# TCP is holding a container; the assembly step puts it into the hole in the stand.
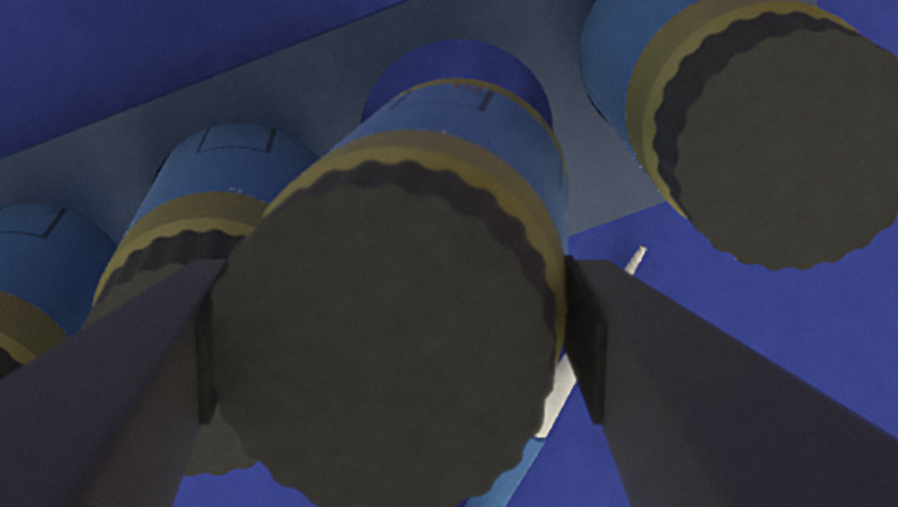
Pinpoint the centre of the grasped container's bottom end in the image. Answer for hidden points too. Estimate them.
(459, 183)
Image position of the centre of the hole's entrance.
(456, 134)
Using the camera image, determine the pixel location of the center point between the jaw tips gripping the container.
(401, 297)
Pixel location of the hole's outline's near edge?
(434, 42)
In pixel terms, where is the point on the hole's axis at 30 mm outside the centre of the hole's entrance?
(470, 187)
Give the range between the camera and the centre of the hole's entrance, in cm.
20.6 cm
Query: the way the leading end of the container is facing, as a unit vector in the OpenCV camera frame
[0.16, -0.19, 0.97]
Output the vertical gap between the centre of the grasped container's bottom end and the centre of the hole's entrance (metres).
0.0277 m
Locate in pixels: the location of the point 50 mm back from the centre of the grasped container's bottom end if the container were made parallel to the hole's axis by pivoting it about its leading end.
(491, 322)
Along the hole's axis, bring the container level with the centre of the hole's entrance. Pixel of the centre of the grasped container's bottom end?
(447, 134)
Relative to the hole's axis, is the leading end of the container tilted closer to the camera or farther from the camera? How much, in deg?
Farther, 10°
